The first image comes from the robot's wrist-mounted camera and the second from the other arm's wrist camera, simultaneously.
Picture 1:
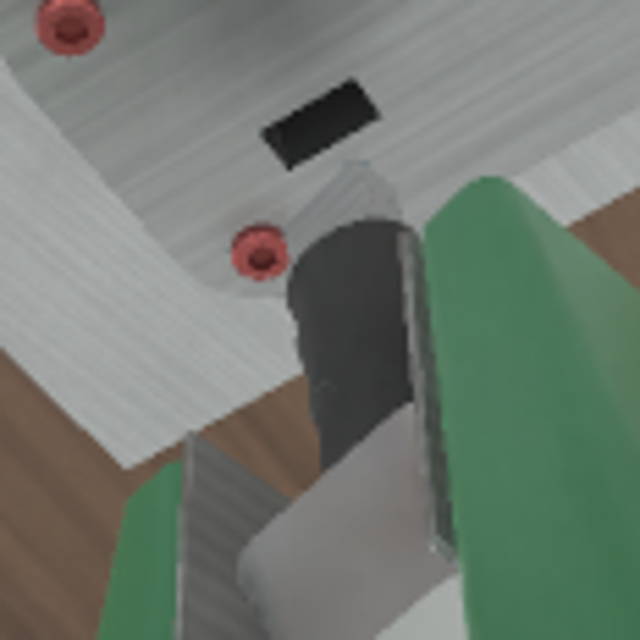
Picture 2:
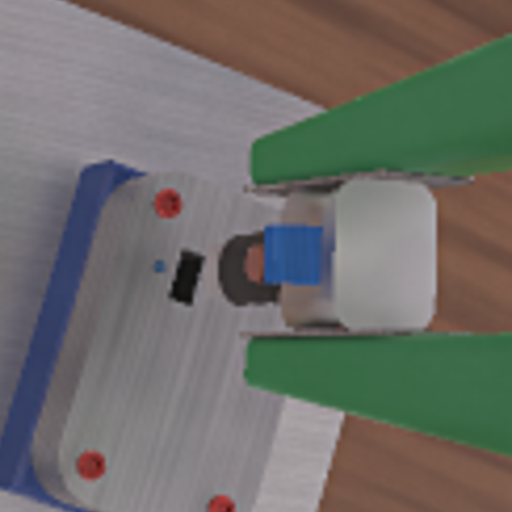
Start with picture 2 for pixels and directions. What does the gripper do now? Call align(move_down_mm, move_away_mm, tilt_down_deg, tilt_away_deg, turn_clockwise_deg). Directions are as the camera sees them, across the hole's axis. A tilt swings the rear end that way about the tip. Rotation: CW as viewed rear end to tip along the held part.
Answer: align(0.2, -0.1, 0, 0, 16)
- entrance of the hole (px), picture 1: [320, 124]
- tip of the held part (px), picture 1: [337, 204]
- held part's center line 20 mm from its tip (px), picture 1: [386, 402]
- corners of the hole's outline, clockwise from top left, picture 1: [257, 132], [353, 76], [382, 116], [288, 171]
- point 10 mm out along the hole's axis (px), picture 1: [342, 212]
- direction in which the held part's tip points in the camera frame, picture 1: [-0.22, -0.69, 0.69]
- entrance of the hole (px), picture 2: [186, 277]
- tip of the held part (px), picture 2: [215, 272]
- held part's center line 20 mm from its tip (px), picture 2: [286, 266]
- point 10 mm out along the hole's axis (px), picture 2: [218, 273]
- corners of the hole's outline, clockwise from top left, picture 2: [182, 247], [204, 256], [191, 306], [168, 298]
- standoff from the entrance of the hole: 9.0 mm
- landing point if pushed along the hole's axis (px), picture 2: [187, 276]
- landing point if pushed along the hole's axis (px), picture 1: [318, 125]
